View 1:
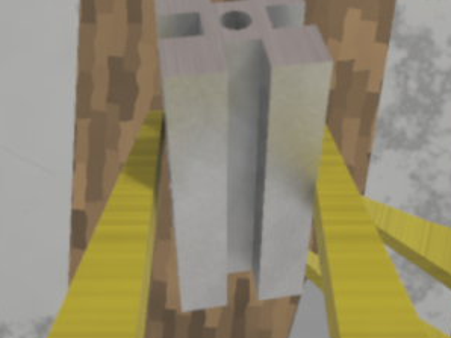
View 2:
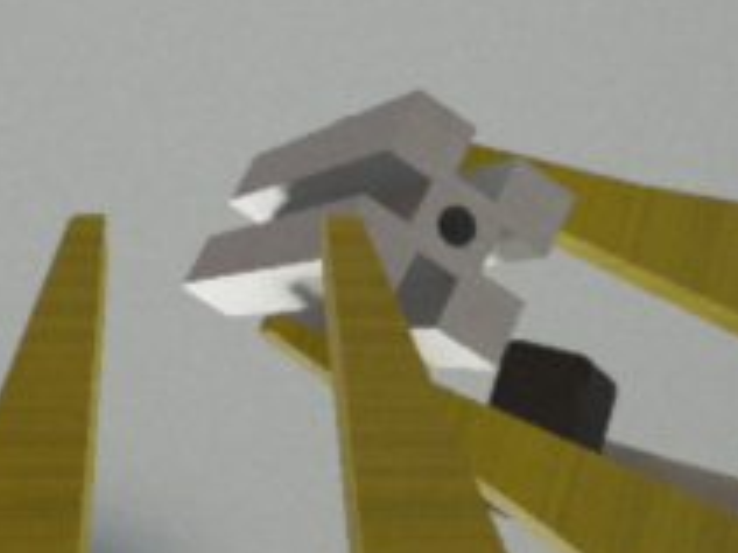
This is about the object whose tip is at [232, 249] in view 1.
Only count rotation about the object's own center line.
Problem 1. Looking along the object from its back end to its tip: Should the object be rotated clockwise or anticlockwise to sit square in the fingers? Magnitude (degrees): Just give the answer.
clockwise, 9°
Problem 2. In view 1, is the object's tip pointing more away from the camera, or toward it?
away
